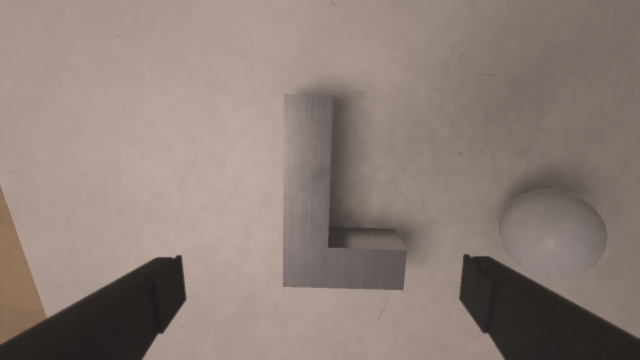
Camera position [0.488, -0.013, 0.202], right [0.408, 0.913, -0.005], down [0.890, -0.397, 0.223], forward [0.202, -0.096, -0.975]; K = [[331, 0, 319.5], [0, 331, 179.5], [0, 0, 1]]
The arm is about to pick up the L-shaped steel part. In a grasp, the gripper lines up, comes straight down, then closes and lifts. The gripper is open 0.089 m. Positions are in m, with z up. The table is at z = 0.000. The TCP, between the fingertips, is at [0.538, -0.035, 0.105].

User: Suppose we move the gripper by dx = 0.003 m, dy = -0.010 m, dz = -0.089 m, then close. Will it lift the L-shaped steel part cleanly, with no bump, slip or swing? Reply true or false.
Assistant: true

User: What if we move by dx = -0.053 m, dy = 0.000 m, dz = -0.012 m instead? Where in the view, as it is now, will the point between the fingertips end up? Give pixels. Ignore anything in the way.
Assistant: [256, 124]

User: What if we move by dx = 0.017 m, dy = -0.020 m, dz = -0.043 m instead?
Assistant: [297, 277]
